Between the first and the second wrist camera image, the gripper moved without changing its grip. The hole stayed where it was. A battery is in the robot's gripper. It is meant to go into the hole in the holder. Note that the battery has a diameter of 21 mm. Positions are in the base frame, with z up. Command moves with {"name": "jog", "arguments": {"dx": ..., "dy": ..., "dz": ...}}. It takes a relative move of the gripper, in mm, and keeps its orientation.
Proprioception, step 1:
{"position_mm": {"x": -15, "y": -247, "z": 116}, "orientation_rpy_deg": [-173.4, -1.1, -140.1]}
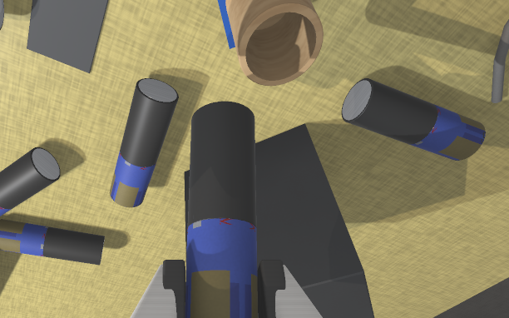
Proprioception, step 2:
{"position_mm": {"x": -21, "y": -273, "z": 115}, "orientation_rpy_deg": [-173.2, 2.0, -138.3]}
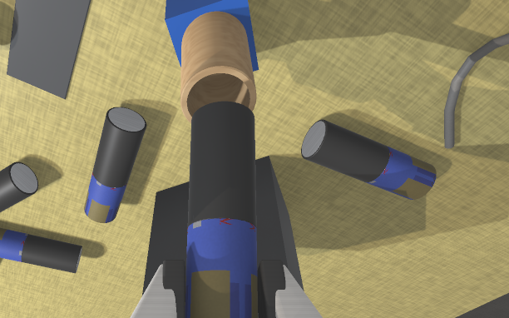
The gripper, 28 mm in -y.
{"name": "jog", "arguments": {"dx": 0, "dy": -28, "dz": 0}}
